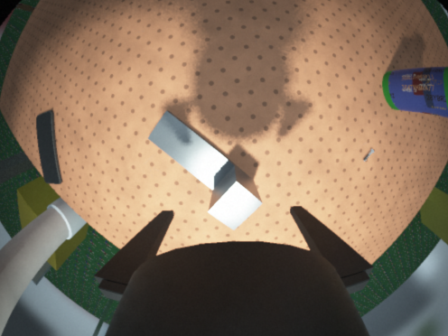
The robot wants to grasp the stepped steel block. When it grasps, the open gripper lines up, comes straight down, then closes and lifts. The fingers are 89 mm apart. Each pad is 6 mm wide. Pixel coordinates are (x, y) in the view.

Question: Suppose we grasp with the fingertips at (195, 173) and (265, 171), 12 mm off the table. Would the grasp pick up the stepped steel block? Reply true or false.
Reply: false
